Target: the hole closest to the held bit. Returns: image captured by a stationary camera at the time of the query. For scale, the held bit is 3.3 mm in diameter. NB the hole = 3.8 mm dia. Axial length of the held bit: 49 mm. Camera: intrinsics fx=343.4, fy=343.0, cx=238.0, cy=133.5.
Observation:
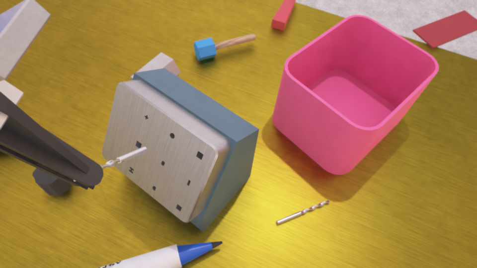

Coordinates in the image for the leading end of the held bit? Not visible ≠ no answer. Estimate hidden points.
[144, 149]
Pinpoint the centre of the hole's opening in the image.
[172, 135]
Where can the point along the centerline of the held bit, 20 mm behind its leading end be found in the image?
[120, 159]
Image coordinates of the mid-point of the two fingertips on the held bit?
[94, 179]
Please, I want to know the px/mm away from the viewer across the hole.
1.2
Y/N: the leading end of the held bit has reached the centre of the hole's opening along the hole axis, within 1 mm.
no
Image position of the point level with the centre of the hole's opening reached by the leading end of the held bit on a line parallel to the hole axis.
[173, 137]
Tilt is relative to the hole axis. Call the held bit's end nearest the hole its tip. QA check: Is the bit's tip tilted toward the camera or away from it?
The tip is tilted 8° away from the camera.
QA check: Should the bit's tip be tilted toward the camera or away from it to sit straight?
The tip should be tilted 8° toward the camera.
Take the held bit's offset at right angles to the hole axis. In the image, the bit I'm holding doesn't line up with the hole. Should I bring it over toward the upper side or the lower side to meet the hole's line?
upper
